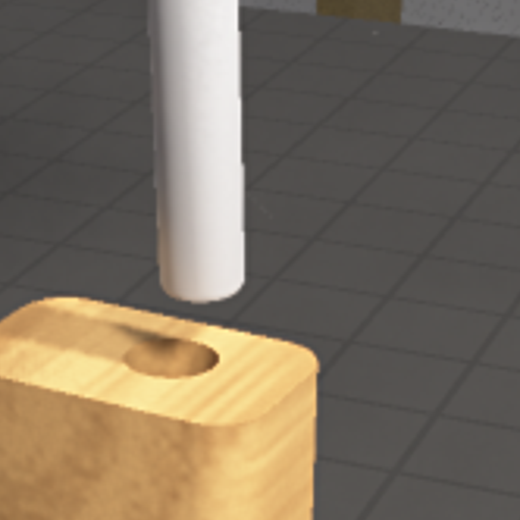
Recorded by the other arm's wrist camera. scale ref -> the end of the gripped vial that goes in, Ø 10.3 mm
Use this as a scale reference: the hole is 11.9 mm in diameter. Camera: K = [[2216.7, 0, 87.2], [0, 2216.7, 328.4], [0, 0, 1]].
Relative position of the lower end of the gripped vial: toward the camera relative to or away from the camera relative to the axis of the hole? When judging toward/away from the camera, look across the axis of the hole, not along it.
Toward

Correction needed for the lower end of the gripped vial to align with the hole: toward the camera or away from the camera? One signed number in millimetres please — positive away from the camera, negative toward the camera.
1.8

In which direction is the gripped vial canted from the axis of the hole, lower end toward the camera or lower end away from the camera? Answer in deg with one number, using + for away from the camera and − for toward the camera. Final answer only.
2

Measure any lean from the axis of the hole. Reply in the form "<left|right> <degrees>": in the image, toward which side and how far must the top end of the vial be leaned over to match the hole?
right 2

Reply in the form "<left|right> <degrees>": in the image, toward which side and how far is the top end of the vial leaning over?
left 2
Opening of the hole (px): [171, 358]
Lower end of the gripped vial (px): [202, 286]
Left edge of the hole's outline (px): [123, 357]
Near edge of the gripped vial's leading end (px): [202, 301]
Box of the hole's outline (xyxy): [123, 338, 219, 378]
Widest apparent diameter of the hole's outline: 96 px
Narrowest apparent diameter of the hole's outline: 40 px
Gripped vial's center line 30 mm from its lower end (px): [194, 48]
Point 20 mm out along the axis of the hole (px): [172, 206]
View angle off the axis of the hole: 66°
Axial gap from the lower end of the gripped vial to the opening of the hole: 10.4 mm
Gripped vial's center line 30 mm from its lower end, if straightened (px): [205, 45]
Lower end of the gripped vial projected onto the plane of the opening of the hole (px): [201, 364]
